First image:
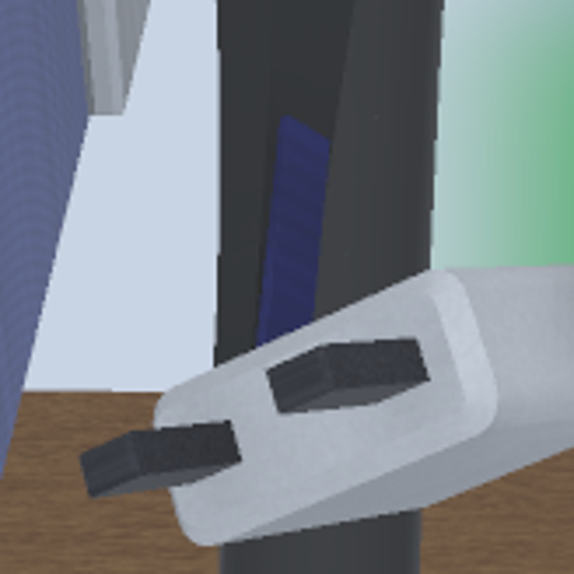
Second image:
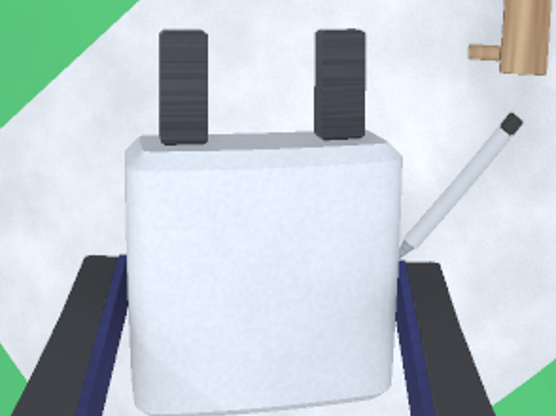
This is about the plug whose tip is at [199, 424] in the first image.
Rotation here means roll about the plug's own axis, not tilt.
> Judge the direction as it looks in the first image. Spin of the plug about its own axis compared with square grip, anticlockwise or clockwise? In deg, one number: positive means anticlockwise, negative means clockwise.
+13

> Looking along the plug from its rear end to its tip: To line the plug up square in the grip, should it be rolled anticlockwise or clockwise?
Anticlockwise

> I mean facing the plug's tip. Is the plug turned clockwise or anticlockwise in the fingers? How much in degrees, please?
Anticlockwise, 13 degrees
